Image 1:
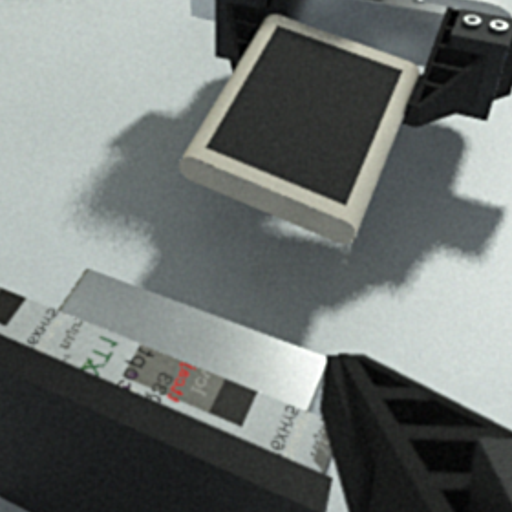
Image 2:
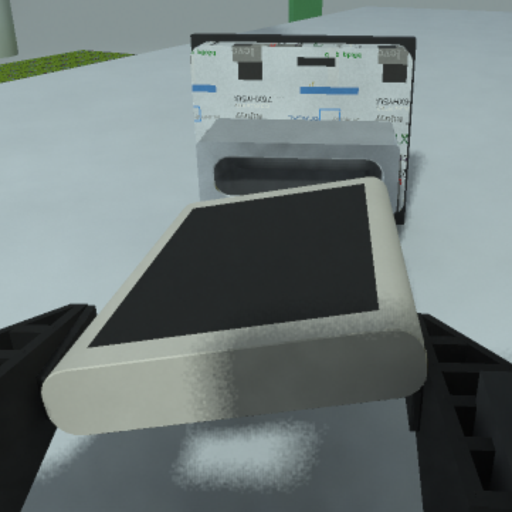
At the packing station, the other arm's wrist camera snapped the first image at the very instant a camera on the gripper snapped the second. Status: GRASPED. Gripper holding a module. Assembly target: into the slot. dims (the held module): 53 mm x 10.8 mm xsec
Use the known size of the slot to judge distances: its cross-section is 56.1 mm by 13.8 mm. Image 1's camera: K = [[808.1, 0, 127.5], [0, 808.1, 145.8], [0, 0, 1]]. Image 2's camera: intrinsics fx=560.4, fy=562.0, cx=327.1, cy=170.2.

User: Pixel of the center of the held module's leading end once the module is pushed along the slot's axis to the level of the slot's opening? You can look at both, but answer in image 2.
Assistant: (297, 154)

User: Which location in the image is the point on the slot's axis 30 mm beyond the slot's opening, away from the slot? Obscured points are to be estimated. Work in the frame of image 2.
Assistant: (289, 216)

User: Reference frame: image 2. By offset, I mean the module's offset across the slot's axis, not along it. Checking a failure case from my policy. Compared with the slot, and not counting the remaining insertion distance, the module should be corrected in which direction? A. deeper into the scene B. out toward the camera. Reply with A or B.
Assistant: A

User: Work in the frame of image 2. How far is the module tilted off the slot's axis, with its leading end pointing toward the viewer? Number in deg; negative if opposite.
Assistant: -4

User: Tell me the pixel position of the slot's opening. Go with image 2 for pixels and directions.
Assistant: (297, 178)

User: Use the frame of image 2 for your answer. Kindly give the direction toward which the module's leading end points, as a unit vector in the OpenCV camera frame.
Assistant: [0.03, -0.27, 0.96]

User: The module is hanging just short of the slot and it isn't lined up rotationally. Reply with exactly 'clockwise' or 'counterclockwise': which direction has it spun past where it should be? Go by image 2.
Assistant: counterclockwise

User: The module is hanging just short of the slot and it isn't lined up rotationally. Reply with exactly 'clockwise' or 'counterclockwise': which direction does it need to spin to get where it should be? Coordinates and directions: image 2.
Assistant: clockwise

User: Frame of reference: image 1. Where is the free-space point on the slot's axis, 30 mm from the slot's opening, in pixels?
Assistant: (245, 254)

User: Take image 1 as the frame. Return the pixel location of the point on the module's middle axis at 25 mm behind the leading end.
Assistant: (294, 139)

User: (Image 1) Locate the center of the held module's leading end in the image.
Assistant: (264, 200)

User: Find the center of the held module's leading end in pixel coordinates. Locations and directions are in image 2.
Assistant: (284, 209)

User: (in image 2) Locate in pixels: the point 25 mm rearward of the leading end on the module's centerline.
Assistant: (271, 250)

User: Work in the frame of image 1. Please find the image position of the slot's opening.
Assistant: (201, 338)

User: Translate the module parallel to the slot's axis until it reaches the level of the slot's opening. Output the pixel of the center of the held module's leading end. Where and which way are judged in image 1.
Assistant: (200, 318)

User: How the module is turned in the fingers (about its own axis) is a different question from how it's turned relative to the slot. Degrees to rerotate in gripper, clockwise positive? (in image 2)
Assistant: +10°

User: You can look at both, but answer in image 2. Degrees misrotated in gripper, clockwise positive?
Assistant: -10°
